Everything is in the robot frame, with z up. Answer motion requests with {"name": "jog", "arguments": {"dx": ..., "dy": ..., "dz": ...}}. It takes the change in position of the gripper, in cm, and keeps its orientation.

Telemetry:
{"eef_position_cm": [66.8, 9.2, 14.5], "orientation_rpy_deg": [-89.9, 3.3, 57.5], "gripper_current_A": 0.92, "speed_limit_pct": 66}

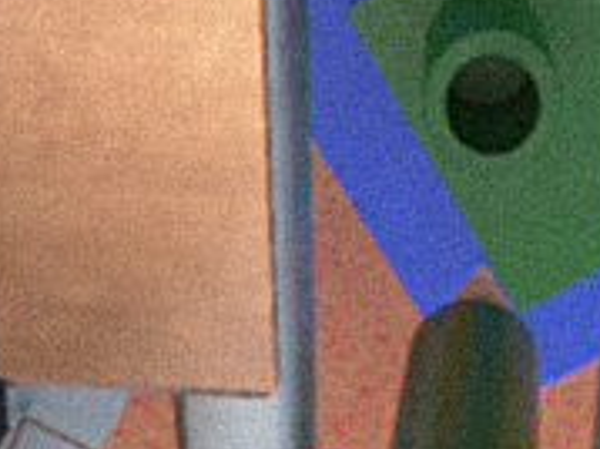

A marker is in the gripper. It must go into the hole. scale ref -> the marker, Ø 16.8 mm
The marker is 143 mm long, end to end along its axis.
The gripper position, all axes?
[66.8, 9.2, 14.5]
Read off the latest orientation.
[-89.9, 3.3, 57.5]
